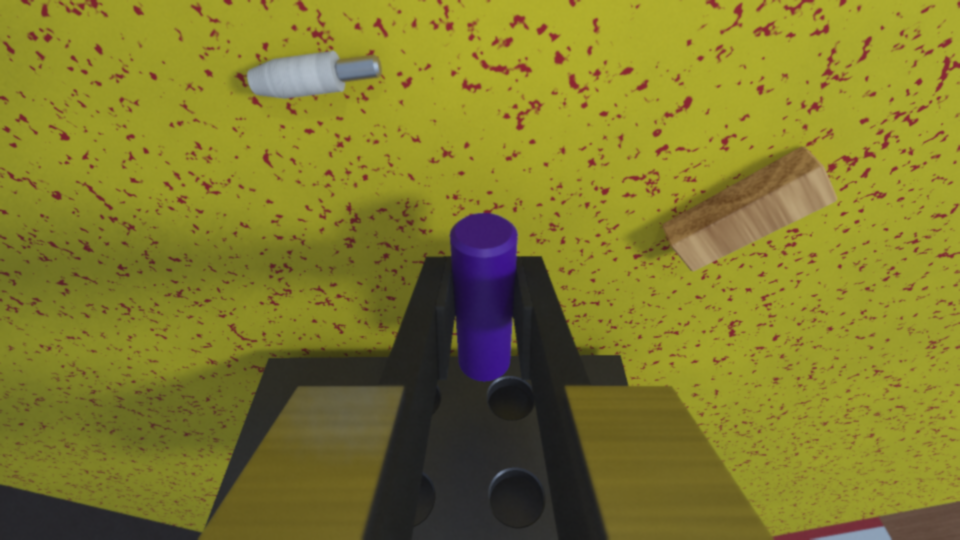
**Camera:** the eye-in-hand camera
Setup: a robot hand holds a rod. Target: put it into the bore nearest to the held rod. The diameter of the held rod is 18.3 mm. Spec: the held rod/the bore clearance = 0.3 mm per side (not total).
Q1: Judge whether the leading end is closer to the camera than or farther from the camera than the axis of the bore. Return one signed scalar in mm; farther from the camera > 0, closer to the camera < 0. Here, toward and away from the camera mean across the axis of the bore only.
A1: -4.2
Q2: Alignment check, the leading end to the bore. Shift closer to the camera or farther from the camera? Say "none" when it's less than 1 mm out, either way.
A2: Farther
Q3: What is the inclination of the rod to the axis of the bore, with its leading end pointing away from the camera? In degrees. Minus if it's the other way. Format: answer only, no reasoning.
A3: -1
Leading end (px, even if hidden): [484, 361]
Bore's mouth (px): [510, 397]
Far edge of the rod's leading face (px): [485, 344]
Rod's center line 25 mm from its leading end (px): [484, 315]
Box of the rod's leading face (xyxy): [463, 344, 505, 379]
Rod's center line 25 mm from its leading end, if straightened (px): [484, 316]
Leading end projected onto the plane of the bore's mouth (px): [484, 405]
